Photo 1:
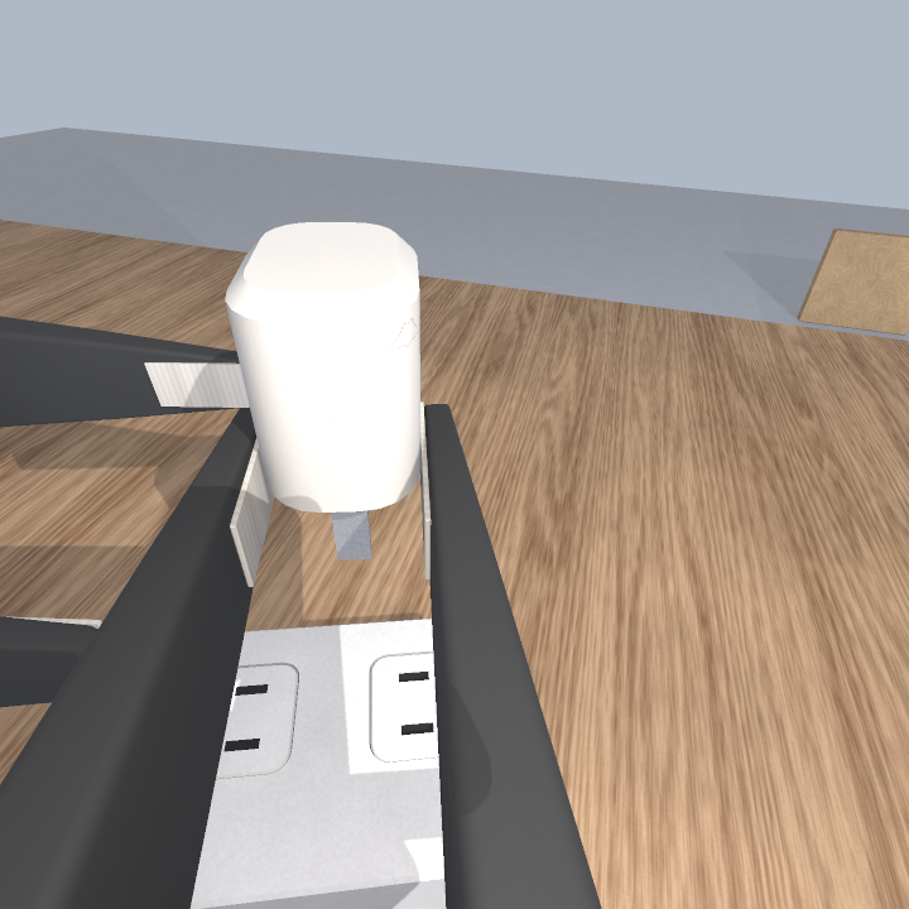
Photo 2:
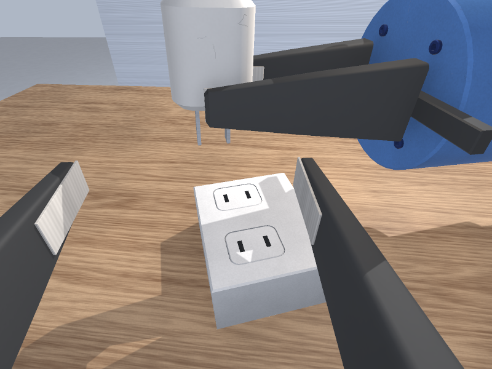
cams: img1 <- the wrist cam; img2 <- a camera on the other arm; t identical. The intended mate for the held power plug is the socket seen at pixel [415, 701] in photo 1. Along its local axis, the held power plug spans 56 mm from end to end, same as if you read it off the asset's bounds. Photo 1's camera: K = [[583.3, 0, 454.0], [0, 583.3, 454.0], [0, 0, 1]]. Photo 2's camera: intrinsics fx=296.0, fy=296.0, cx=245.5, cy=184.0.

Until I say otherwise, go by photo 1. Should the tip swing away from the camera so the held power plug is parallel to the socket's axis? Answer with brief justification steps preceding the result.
If it were straight, the held power plug would be seen about 46° from end-on
It's seen about 43° from end-on
Its top leans 46 - 43 = 3° towards the camera, so its tip points away from the camera
Final answer: No
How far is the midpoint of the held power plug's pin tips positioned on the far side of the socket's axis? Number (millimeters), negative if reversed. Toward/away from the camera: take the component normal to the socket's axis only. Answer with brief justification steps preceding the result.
Photo 1: tip at [357, 533], socket at [415, 701]
Photo 2: tip at [213, 141], socket at [237, 196]
Let g be the gap along the axis, d the offset away from photo 1's camera, and s the offset to the right in photo 1
s ≈ -10.9 mm
In photo 1 it looks 30.9 mm out along the axis: 0.51 g + 0.86 d + 0.06 s = 30.9
In photo 2 it looks 25.1 mm out along the axis: 0.78 g - 0.12 d + 0.61 s = 25.1
Solving: g = 42.5 mm, d = 11.5 mm
Final answer: 11.5
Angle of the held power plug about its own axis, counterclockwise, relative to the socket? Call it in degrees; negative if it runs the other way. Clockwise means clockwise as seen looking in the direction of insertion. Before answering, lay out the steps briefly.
Across its tip, its midline runs from [340, 533] to [373, 532]
Matched to the socket, that would run from [340, 534] to [373, 532]
So it's rolled about 2° clockwise
Final answer: -2
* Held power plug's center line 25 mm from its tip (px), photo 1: [346, 432]
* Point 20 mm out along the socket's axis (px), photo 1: [415, 648]
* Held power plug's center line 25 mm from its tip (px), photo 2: [211, 85]
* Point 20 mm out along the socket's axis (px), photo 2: [235, 166]
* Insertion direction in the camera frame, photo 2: [0.02, 0.81, 0.59]
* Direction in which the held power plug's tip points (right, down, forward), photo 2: [-0.03, 0.80, 0.60]
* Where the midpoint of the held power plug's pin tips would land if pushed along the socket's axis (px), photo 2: [220, 212]
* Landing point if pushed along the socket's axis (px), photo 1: [366, 660]
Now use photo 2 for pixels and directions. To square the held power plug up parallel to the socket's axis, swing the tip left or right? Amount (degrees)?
3° right
